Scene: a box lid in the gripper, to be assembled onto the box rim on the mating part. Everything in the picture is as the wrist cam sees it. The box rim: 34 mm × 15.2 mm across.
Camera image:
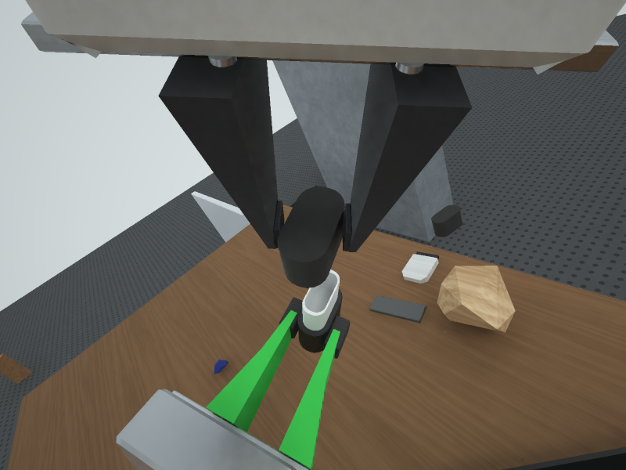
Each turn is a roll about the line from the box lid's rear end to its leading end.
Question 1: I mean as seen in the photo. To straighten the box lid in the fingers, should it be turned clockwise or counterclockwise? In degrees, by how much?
Counterclockwise, 18°
